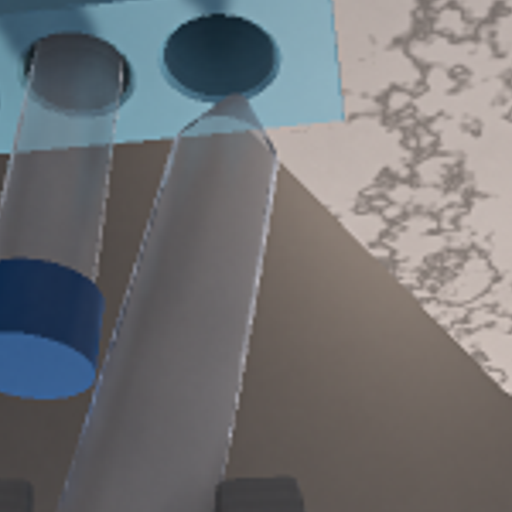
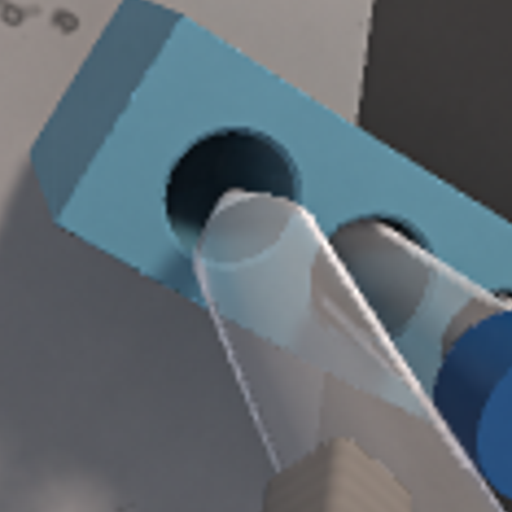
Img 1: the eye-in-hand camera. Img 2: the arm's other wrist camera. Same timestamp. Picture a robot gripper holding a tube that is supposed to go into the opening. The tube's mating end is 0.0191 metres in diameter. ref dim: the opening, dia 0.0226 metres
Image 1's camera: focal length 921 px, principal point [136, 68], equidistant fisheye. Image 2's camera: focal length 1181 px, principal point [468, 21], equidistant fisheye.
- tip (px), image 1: [236, 103]
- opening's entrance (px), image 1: [219, 60]
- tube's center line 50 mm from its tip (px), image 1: [191, 296]
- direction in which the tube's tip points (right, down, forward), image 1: [0.22, -0.55, 0.81]
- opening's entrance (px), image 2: [232, 199]
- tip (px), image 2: [233, 204]
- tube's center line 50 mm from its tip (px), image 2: [323, 381]
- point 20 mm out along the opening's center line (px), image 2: [263, 228]
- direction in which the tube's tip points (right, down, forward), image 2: [-0.39, -0.29, 0.87]
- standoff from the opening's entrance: 12.3 mm
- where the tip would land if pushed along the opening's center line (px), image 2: [215, 187]
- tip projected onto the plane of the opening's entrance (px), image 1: [237, 59]
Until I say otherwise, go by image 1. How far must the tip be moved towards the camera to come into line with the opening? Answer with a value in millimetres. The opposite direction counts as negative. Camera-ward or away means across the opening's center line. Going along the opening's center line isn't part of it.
-0.3
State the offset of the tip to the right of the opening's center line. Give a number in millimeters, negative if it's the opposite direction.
3.6
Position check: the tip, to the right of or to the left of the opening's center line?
right
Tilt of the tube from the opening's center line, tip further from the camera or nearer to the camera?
further
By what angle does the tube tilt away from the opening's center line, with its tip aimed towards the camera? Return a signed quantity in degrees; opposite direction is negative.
-10
